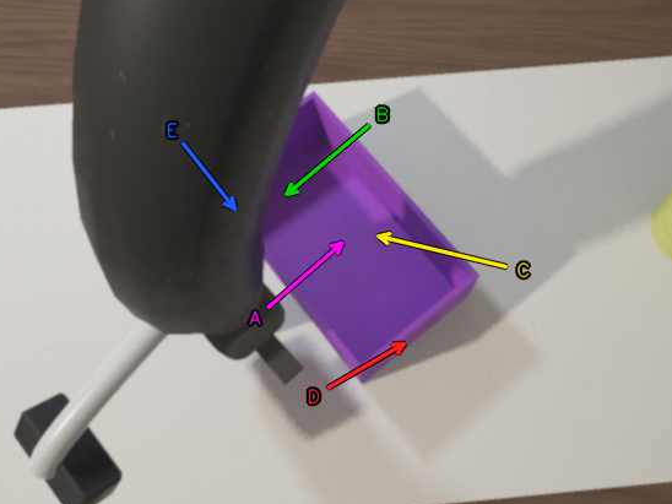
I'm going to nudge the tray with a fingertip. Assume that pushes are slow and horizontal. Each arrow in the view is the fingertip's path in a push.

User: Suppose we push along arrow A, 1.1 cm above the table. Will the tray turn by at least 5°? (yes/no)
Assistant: no
